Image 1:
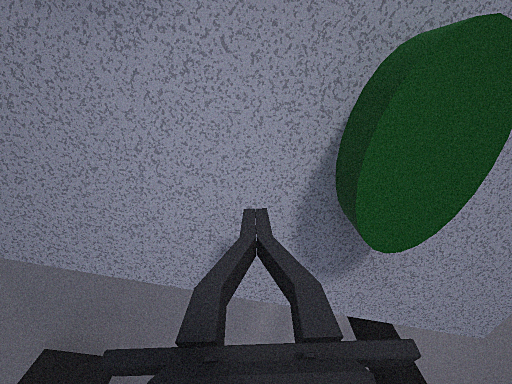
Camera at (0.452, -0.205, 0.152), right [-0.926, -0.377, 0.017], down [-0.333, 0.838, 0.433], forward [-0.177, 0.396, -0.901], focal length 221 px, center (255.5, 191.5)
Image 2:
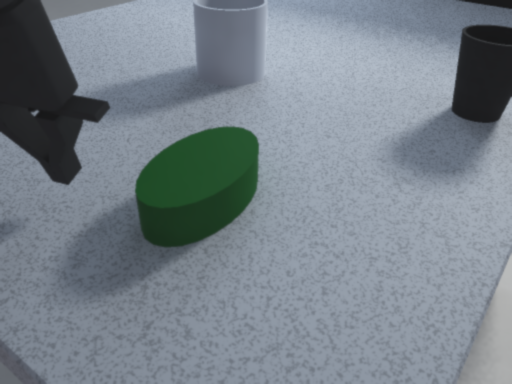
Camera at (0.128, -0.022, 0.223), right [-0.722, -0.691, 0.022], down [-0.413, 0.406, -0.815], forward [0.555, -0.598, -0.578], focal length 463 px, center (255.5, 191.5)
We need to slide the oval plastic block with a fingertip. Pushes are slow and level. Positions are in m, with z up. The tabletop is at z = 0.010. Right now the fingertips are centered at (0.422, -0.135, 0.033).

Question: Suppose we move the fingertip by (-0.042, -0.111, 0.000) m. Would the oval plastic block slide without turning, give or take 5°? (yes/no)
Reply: no

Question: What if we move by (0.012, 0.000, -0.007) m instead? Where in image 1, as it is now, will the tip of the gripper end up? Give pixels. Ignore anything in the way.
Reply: (238, 207)

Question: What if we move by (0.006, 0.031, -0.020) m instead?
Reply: (233, 233)

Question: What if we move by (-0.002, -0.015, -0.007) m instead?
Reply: (267, 194)

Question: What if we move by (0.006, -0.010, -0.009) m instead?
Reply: (252, 196)
